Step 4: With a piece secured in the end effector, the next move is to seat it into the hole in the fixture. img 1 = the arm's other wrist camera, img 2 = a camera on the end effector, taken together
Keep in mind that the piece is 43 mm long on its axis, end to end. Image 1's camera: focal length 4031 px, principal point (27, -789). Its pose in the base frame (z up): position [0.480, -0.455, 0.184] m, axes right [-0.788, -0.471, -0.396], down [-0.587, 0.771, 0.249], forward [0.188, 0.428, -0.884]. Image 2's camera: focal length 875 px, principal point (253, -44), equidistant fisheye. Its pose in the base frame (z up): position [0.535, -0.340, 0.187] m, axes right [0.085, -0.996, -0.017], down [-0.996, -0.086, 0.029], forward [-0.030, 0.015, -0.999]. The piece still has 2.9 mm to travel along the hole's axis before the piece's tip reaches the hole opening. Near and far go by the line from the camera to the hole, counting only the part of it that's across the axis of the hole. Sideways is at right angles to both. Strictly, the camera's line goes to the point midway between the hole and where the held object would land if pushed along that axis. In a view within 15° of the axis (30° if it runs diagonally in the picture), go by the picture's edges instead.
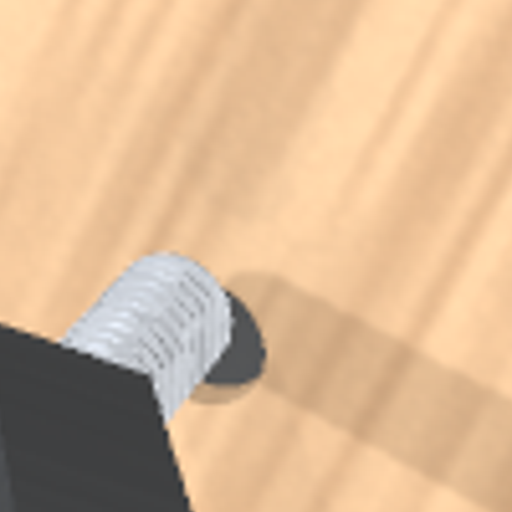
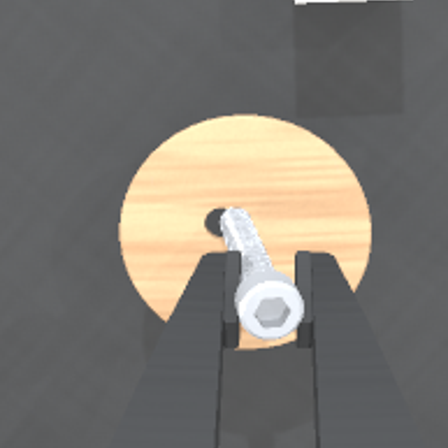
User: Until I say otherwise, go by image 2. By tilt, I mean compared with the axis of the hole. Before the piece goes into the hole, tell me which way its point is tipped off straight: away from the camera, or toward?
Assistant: Away
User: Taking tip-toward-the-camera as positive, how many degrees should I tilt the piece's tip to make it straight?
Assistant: 2 degrees
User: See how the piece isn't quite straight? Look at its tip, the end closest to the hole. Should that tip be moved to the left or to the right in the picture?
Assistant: Right
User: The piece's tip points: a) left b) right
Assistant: a
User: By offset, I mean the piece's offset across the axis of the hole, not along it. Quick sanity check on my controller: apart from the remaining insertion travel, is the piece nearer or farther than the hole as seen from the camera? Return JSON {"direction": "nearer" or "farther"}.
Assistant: {"direction": "nearer"}
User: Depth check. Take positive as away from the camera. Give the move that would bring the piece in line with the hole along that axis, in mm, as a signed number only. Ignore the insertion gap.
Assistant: +2
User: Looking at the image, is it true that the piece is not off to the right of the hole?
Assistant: No
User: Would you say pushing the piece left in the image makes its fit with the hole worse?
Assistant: No
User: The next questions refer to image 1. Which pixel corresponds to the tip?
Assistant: (173, 311)
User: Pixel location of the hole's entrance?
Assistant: (199, 341)
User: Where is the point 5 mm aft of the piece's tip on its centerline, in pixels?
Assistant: (138, 351)
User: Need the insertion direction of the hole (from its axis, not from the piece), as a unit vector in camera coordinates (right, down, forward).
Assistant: [0.40, -0.25, 0.88]
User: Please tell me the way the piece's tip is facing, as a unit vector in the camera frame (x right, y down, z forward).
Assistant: [0.34, -0.11, 0.93]
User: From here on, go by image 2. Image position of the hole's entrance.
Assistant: (221, 223)
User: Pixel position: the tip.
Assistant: (234, 221)
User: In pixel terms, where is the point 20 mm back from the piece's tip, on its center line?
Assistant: (249, 257)
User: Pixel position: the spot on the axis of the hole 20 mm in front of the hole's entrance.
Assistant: (215, 261)
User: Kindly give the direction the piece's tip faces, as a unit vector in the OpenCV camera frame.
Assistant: [-0.14, -0.01, 0.99]
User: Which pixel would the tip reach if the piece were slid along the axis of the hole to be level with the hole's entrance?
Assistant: (235, 216)
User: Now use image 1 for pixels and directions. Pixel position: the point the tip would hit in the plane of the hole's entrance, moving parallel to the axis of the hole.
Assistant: (195, 282)
